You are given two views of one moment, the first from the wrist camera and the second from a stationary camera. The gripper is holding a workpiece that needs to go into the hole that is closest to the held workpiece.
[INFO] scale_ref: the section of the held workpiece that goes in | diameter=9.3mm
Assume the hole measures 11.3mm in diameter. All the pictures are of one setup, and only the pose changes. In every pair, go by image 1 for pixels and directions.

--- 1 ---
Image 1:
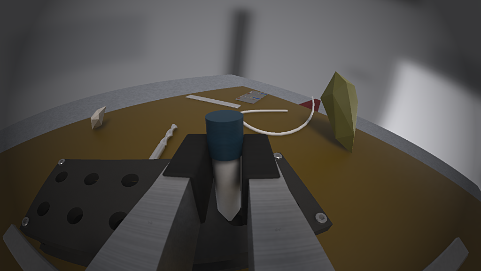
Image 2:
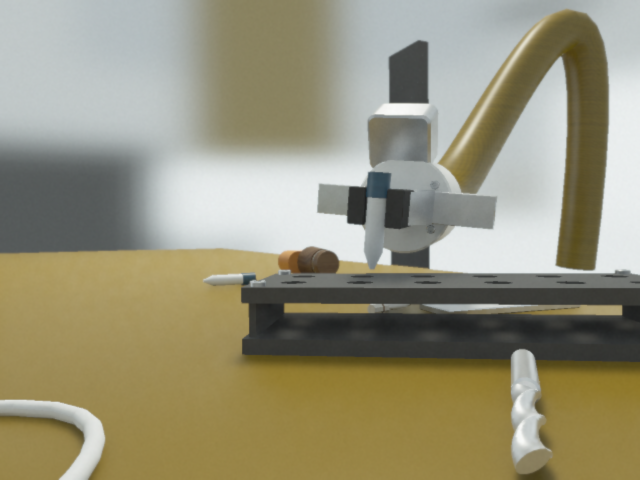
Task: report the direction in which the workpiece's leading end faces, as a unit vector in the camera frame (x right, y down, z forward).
[0.00, 0.91, 0.42]

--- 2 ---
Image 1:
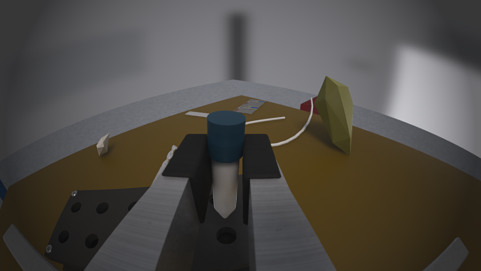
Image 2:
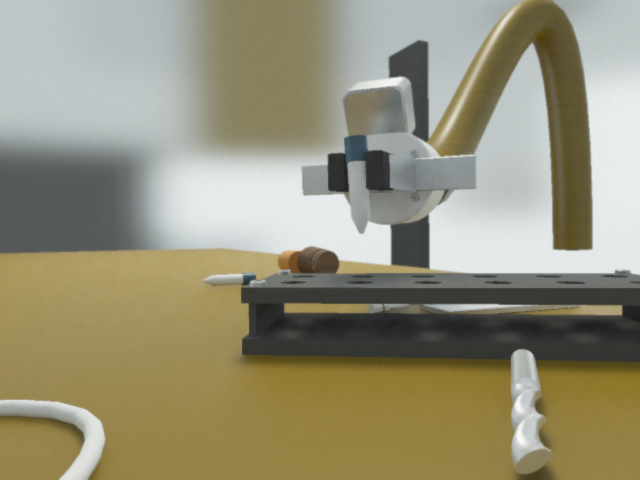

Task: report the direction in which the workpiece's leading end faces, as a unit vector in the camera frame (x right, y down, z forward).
[-0.06, 0.88, 0.47]

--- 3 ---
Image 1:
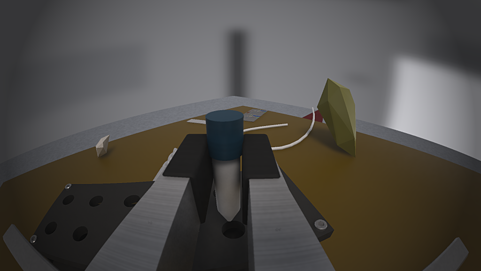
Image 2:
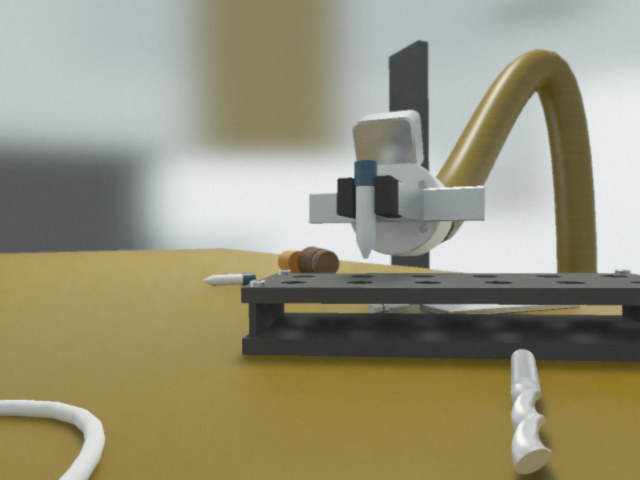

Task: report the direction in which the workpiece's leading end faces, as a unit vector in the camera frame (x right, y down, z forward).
[0.00, 0.91, 0.41]

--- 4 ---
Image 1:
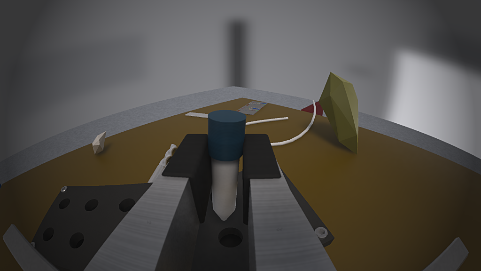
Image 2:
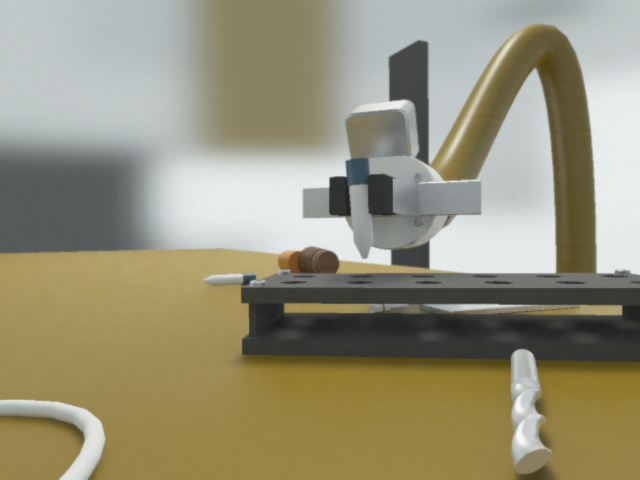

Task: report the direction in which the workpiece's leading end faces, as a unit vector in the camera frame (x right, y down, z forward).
[-0.07, 0.90, 0.42]

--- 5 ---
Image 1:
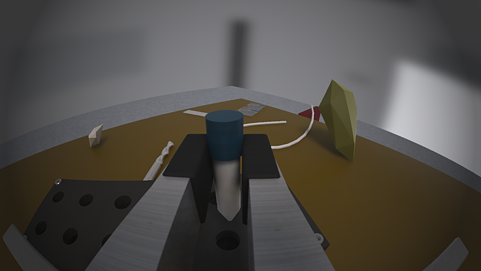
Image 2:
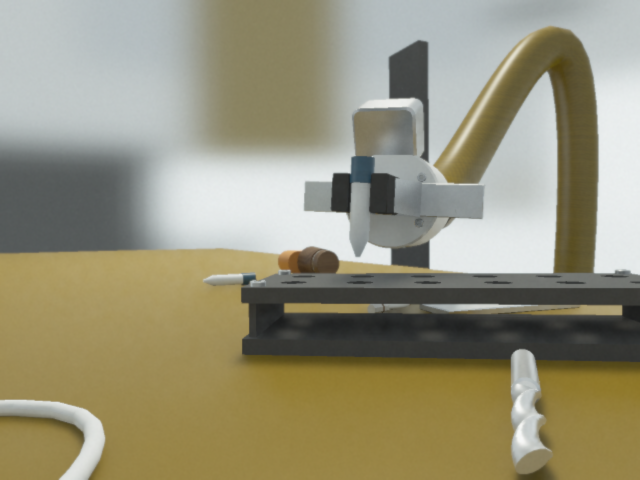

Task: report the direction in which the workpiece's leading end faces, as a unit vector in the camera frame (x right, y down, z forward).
[0.00, 0.91, 0.42]
